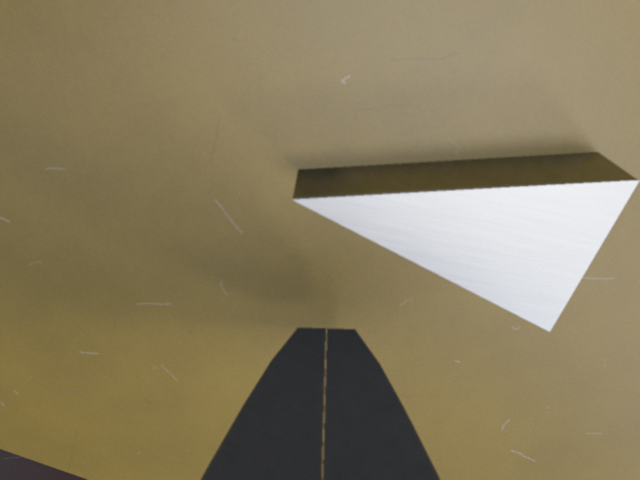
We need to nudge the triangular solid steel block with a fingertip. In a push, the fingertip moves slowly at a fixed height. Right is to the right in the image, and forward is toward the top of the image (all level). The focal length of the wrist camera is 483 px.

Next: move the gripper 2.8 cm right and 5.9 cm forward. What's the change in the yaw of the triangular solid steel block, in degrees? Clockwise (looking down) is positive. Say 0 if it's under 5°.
61
